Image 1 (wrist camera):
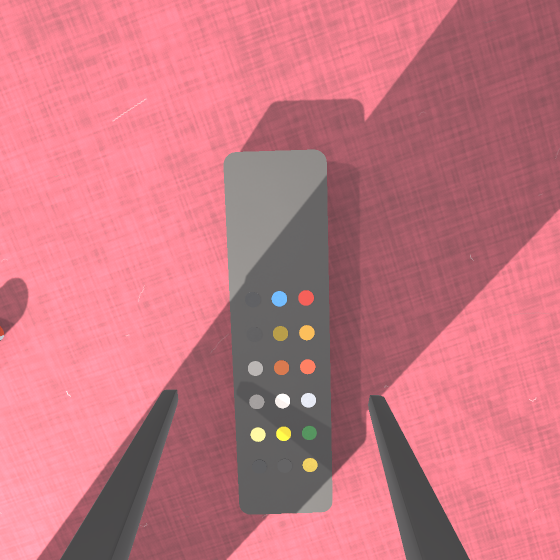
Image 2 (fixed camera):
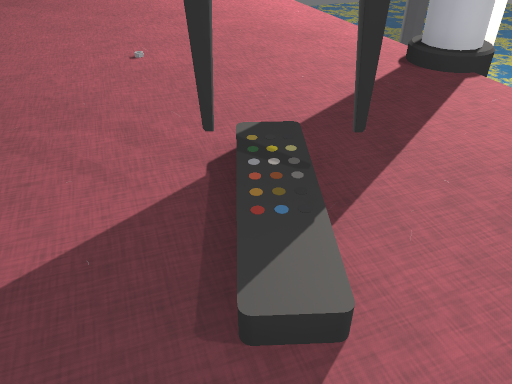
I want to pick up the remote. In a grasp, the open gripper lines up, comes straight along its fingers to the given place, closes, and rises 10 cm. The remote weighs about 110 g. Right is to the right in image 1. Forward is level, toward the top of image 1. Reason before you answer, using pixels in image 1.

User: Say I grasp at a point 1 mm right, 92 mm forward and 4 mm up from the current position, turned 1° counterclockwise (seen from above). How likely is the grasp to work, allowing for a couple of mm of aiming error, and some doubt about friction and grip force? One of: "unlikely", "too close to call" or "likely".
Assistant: Open fingertips: (168, 153) and (380, 155)
Their height above the table: 48 mm
Way in: clear.
Between the pads: nothing. They close 31 mm short of it.
Answer: unlikely
